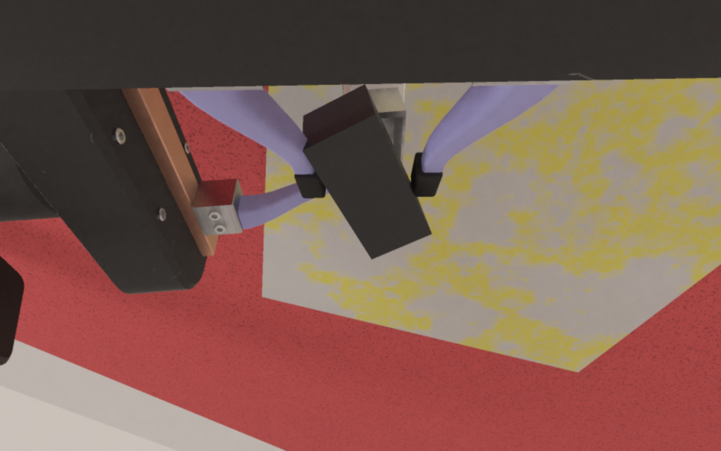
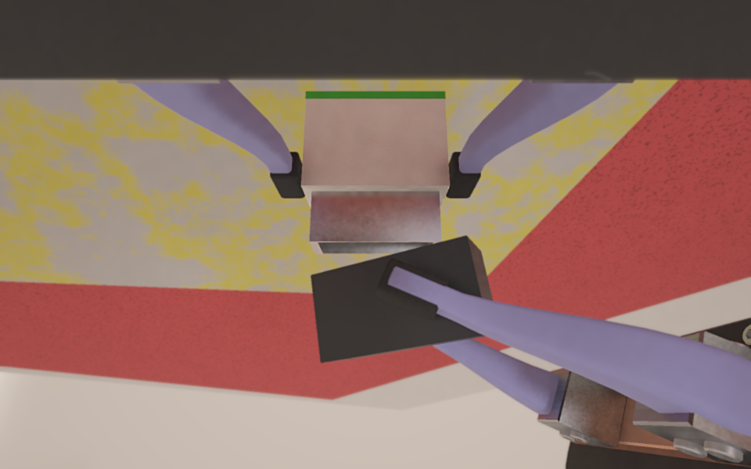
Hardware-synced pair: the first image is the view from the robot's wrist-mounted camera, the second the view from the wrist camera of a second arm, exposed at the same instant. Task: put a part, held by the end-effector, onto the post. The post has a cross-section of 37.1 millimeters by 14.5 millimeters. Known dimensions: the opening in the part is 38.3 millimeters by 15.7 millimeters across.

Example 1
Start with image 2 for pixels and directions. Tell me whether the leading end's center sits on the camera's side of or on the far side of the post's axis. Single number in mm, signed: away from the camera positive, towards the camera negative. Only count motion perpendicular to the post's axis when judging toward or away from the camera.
-7.0
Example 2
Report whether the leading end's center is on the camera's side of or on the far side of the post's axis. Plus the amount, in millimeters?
Camera's side, 7.0 mm
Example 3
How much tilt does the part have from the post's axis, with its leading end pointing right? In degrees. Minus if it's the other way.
-9
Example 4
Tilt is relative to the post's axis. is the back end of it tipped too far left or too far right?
right
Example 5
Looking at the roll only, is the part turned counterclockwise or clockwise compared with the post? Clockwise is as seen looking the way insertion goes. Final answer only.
Counterclockwise
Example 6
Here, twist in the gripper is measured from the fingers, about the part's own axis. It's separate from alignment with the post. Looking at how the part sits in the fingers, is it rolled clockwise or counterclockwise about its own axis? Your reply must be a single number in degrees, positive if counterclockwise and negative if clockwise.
+24
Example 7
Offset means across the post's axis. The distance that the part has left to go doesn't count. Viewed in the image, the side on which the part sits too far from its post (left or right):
Right
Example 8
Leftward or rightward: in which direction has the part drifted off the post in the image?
Rightward
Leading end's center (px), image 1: [364, 157]
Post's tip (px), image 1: [382, 159]
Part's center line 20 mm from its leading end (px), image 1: [371, 190]
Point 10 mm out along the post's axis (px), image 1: [387, 177]
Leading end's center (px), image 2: [397, 262]
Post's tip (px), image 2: [375, 248]
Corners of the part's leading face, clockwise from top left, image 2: [310, 274], [467, 234], [481, 250], [344, 282]
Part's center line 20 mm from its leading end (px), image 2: [410, 335]
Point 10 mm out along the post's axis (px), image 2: [375, 281]
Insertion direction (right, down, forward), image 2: [0.00, -0.96, 0.29]
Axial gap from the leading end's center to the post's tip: 5.9 mm
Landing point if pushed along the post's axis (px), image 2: [396, 241]
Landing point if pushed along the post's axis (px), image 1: [362, 147]
